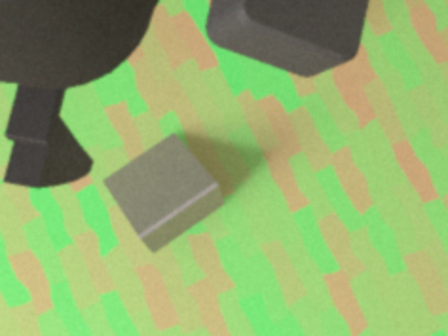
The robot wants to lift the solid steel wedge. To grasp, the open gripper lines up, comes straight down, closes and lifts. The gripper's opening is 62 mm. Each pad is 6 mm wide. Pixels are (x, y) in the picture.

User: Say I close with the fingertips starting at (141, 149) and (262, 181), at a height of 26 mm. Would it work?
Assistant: No.
